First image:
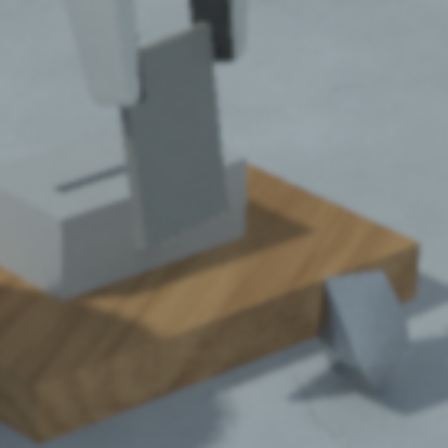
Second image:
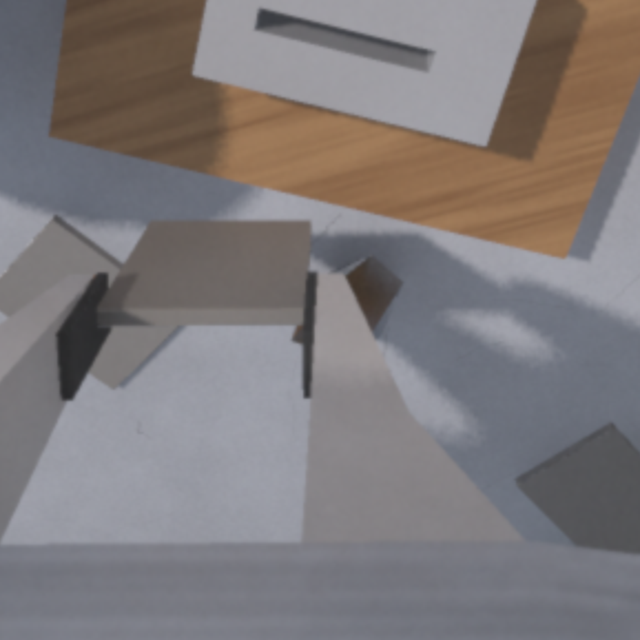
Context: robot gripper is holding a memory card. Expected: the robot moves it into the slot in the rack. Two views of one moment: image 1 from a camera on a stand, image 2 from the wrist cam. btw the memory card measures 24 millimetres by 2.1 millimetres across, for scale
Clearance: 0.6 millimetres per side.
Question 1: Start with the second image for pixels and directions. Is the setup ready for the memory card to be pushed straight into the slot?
No. Tilt the memory card's back end 11 degrees farther from the camera, pivoting on its leading end. Roll it 14 degrees clockwise, as seen from its back end. Shift the memory card 9.9 mm right and 31.6 mm closer to the camera. Then guide it straight in.
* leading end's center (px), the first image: x=183, y=230
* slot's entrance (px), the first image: x=111, y=172
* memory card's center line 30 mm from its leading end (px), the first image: x=163, y=52
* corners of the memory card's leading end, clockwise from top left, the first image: x=136, y=251, x=219, y=210, x=228, y=210, x=146, y=252
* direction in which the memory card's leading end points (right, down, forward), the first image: [0.14, 0.87, 0.48]
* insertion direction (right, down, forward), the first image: [0.02, 0.79, 0.61]
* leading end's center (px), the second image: x=231, y=226
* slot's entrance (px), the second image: x=344, y=40
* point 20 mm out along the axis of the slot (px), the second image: x=339, y=93
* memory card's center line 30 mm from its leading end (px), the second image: x=203, y=310
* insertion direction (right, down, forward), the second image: [0.04, -0.39, 0.92]
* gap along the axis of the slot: 2.4 mm
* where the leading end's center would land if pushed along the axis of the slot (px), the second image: x=233, y=218
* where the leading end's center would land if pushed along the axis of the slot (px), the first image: x=183, y=243
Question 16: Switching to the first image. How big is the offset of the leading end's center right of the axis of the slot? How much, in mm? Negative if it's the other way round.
12.7
